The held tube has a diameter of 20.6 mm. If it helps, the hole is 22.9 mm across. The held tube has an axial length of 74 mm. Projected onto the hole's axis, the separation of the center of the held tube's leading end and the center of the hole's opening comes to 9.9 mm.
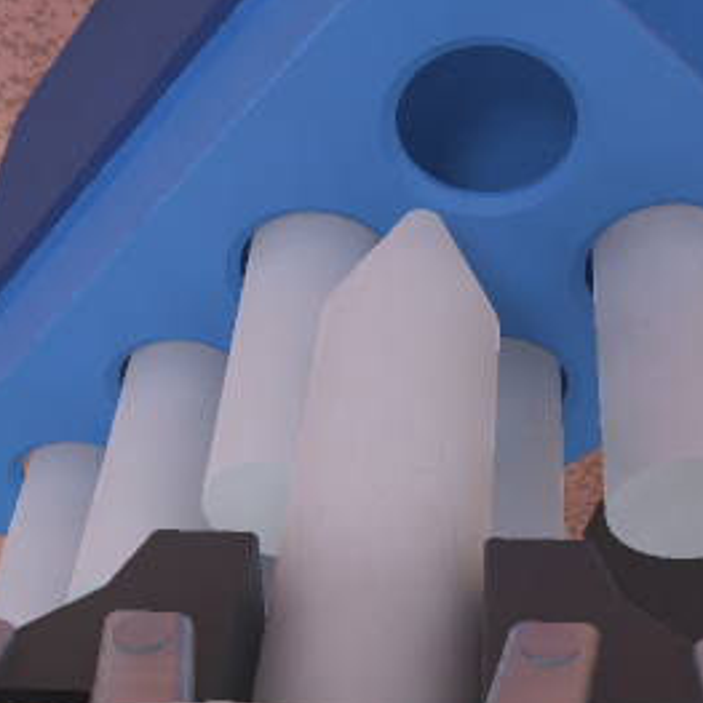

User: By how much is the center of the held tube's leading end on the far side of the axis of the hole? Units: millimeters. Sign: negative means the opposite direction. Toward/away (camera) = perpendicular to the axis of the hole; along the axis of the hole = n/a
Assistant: 6.9
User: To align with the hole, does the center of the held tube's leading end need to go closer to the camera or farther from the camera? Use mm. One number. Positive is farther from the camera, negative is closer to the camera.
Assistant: -6.9
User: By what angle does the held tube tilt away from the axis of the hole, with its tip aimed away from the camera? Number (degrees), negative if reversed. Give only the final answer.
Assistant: 1
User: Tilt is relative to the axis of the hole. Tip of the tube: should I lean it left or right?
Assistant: Left.
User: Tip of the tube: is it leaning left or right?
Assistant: Right.
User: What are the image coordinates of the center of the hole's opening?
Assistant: (485, 132)
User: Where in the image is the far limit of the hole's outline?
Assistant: (480, 204)
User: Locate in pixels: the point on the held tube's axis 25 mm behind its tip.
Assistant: (405, 372)
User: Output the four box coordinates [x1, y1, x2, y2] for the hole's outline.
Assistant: [394, 51, 577, 203]
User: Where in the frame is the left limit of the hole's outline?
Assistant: (394, 127)
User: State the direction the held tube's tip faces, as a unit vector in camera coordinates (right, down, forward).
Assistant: [0.07, -0.79, 0.61]
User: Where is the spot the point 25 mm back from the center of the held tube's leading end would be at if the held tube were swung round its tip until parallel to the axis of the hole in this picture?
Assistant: (411, 375)
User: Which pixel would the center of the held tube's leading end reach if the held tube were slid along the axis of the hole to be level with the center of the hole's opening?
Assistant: (426, 174)
